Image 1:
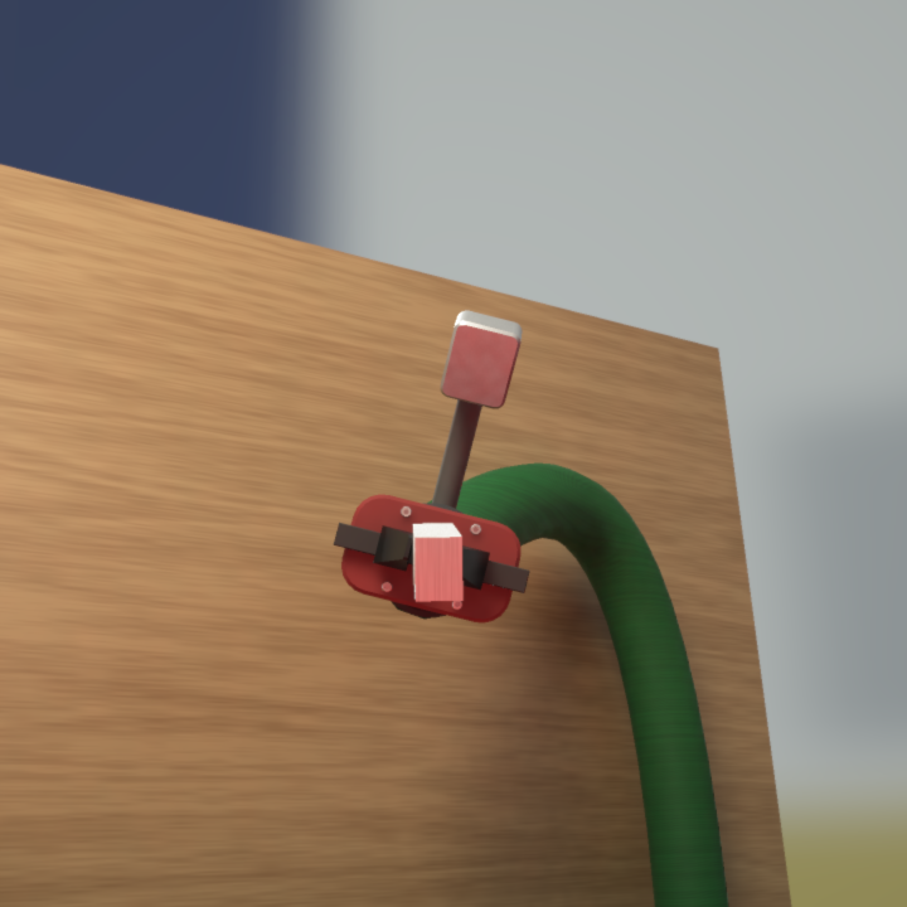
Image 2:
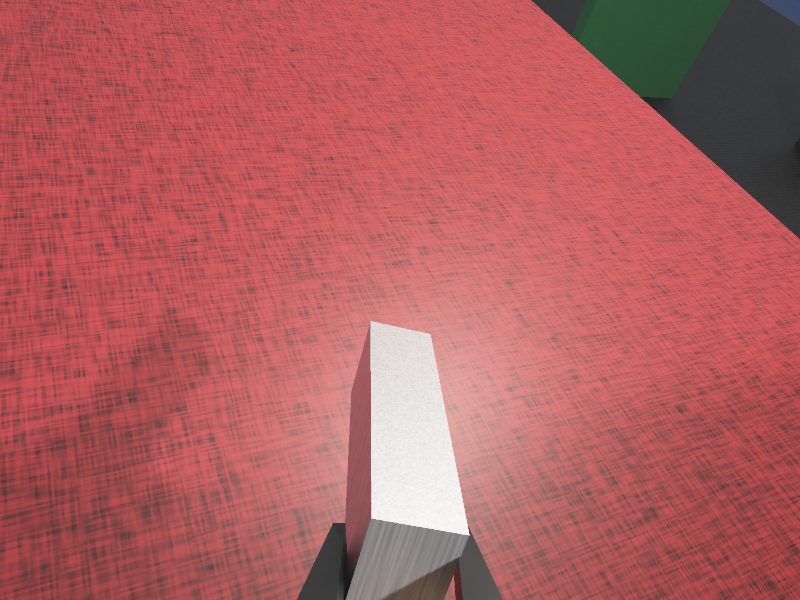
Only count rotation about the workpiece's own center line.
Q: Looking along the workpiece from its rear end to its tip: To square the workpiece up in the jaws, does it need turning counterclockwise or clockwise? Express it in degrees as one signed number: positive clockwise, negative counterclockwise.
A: -14.9

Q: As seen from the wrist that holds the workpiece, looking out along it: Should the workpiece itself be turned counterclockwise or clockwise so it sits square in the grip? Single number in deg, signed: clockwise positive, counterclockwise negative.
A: -14.9
